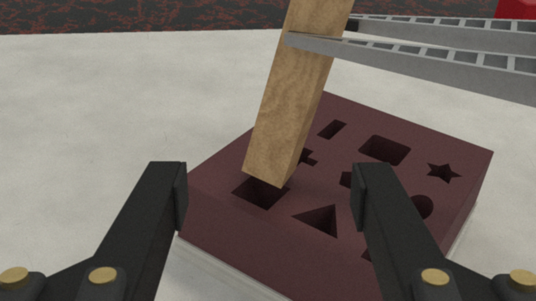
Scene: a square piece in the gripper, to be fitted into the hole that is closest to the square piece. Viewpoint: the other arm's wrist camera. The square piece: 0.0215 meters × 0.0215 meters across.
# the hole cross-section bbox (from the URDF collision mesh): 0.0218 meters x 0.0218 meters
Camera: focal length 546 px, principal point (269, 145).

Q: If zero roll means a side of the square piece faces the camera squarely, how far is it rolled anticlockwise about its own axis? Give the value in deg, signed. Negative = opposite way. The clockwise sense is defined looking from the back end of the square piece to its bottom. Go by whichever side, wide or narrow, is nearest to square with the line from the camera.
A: -12
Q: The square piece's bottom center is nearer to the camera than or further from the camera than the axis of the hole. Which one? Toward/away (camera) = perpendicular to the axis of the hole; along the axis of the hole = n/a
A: further
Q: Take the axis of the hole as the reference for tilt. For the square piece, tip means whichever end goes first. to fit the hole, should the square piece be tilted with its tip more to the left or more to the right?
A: right
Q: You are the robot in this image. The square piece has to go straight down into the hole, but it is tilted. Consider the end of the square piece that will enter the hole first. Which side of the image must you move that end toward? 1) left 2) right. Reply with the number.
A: 2
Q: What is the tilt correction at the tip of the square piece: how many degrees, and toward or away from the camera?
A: 3° away from the camera
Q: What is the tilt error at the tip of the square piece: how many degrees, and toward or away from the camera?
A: 3° toward the camera
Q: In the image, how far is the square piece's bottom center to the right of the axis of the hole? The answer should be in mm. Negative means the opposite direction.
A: 3.1
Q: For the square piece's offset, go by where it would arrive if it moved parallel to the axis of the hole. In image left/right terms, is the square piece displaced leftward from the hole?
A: No
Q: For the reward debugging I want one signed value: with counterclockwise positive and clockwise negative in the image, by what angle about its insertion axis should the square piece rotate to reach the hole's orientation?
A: -11°
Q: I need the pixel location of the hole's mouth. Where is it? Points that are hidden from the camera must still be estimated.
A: (260, 190)
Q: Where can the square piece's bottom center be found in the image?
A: (269, 170)
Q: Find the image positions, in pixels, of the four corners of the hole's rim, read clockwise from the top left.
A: (230, 192), (255, 172), (291, 188), (267, 210)
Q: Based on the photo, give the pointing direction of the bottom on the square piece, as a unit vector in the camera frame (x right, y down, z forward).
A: [-0.26, 0.83, 0.50]
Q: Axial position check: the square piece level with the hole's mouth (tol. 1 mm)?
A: no
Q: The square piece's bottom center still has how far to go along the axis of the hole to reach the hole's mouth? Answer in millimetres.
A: 7.1 mm
